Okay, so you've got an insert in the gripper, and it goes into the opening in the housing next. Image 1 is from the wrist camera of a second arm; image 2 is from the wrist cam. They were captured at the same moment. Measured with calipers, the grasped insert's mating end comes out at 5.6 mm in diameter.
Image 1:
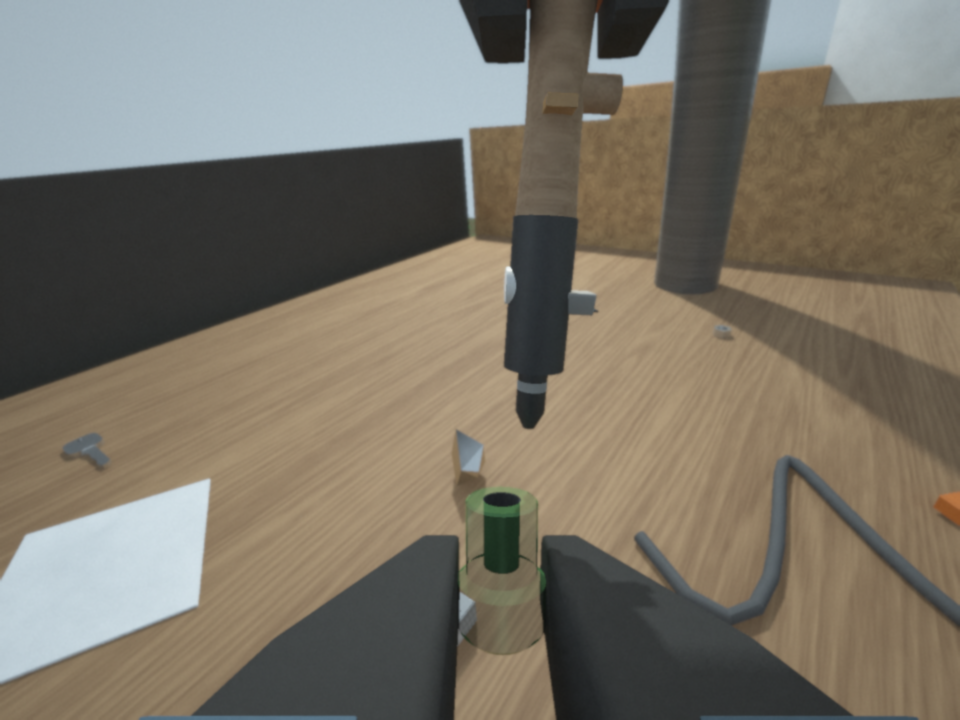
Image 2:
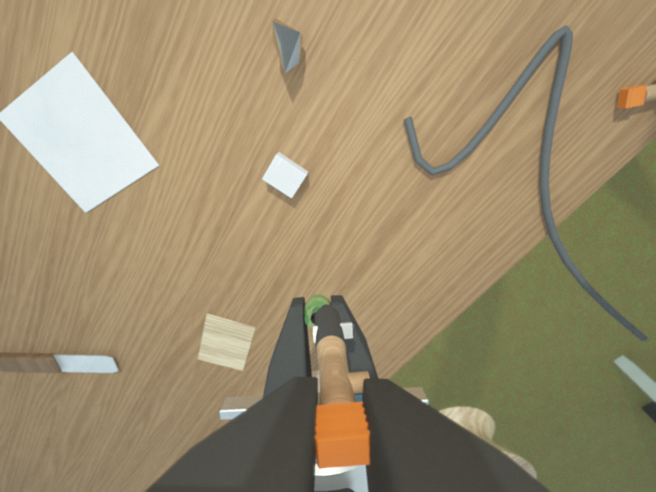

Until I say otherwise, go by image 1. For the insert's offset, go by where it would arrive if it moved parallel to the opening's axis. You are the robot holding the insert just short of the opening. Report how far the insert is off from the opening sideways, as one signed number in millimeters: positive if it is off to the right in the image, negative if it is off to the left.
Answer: +5 mm

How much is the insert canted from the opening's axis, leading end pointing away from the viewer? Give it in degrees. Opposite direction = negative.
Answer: 8

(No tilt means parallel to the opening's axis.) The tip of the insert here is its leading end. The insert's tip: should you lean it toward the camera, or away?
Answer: toward

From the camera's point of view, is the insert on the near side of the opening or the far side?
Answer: The far side.

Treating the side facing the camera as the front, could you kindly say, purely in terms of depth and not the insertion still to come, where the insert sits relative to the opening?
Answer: Behind it
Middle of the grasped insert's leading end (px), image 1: (528, 427)
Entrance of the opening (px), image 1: (501, 499)
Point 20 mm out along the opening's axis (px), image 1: (502, 385)
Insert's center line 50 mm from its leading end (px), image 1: (551, 143)
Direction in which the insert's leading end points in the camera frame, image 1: [-0.05, 0.97, 0.23]
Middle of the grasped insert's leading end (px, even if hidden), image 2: (326, 307)
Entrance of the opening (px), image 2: (316, 318)
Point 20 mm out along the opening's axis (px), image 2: (314, 331)
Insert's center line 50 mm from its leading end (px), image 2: (333, 368)
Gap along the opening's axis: 11 mm
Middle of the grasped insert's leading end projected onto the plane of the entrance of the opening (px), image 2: (326, 301)
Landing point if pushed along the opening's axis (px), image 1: (528, 481)
